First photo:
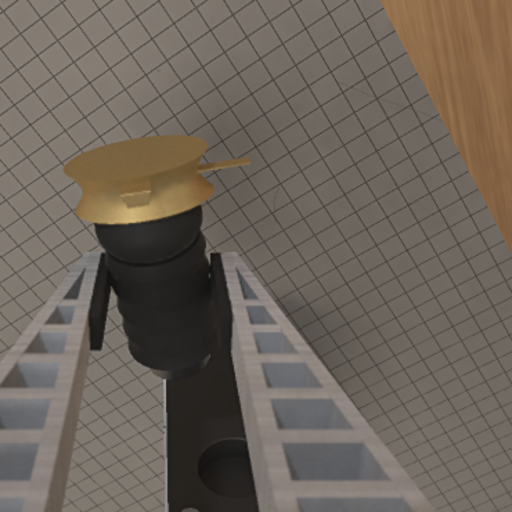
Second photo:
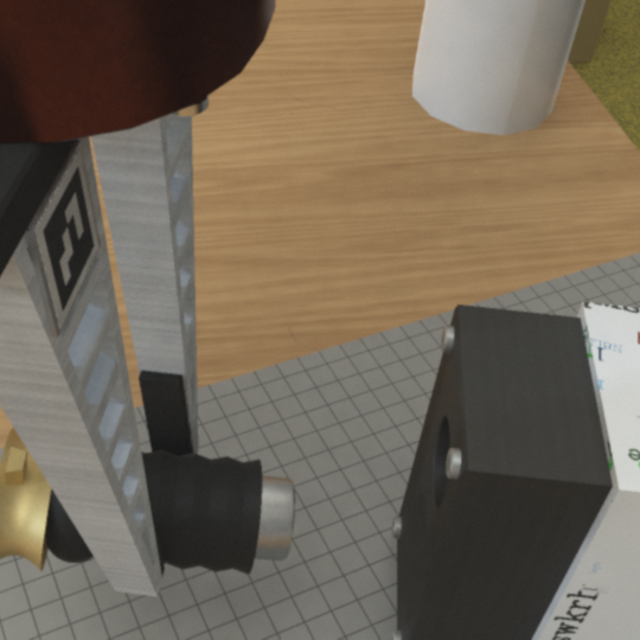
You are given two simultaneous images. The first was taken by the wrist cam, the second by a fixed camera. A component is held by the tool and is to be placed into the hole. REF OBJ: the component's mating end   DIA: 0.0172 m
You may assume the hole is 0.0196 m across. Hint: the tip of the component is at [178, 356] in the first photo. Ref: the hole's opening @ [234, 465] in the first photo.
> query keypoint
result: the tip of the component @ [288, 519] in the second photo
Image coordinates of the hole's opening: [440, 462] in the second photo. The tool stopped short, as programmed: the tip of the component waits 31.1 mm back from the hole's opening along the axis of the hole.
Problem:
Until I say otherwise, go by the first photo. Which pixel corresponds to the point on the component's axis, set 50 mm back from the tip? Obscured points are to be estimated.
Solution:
[142, 192]
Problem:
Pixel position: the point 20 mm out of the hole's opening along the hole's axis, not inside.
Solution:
[232, 408]
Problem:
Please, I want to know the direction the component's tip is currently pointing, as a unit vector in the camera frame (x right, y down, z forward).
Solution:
[0.17, 0.84, 0.51]
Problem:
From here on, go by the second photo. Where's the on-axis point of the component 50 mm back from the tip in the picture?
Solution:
[45, 498]
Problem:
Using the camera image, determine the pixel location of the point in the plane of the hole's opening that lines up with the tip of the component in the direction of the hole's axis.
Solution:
[435, 535]
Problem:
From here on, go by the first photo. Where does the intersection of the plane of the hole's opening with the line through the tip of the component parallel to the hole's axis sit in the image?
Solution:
[185, 445]
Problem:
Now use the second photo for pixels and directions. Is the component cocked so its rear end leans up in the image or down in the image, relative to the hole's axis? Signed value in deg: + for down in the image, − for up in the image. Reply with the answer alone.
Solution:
1
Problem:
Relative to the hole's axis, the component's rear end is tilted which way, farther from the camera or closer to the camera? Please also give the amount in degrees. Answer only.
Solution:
closer, 8 deg
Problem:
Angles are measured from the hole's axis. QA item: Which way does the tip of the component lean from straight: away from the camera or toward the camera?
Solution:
The tip leans 8° away from the camera.
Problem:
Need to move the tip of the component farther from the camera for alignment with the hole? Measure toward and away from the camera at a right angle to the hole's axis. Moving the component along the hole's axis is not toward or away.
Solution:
yes
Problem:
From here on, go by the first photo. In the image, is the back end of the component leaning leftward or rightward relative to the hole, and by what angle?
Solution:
Leftward, 5°
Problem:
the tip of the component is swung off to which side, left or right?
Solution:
right
